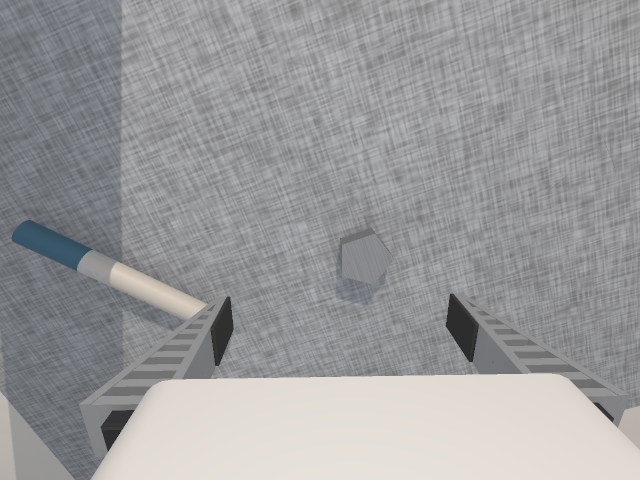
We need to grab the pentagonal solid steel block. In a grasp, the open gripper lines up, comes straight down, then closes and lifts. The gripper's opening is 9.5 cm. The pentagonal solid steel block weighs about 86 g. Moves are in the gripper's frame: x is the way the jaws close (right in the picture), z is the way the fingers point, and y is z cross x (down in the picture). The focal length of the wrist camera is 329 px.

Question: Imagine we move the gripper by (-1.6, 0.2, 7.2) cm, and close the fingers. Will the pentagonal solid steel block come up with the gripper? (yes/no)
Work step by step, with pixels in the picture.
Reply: Open fingertips: (234, 256) and (380, 254)
Their height above the table: 0.9 cm
Way in: a finger hits the pentagonal solid steel block at (383, 245).
Answer: no

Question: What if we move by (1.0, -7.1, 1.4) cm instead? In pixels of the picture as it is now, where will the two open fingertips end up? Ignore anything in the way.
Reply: (248, 143) and (479, 140)

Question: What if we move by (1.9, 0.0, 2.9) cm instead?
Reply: (280, 283) and (461, 280)
